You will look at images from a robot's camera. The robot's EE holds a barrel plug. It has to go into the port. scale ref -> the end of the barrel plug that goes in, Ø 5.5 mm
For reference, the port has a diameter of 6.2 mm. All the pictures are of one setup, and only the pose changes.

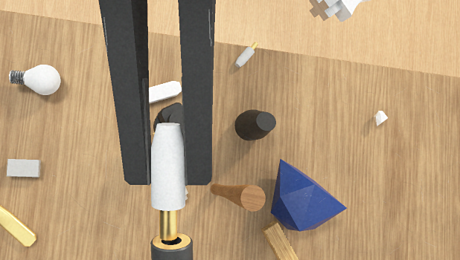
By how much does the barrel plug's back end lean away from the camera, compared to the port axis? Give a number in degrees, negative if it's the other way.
-1
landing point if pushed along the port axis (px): (168, 239)

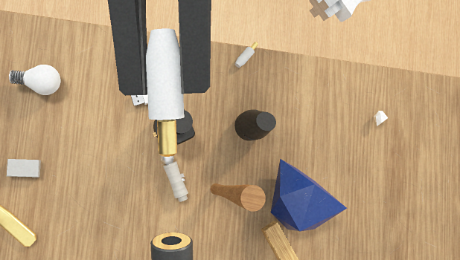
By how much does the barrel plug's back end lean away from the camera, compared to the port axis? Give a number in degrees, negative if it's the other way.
0
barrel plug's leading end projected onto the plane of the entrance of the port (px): (171, 240)

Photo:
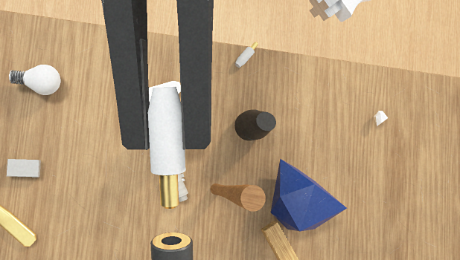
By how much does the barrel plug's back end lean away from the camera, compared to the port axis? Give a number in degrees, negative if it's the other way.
0
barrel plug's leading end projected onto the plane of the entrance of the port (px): (171, 241)

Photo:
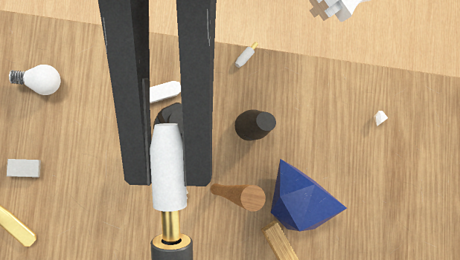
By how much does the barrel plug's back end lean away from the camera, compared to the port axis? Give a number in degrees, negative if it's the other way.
0
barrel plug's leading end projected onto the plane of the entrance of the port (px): (171, 240)

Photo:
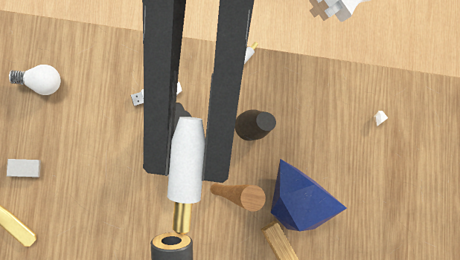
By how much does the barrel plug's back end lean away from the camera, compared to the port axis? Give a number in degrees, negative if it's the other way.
0
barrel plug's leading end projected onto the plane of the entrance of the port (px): (181, 236)
